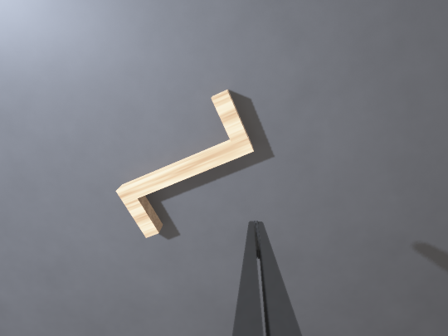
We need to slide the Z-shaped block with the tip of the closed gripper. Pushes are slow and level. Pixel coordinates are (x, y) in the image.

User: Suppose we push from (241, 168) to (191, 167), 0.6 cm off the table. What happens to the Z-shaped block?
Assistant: It slides, and turns counterclockwise by about 10° (seen from above).
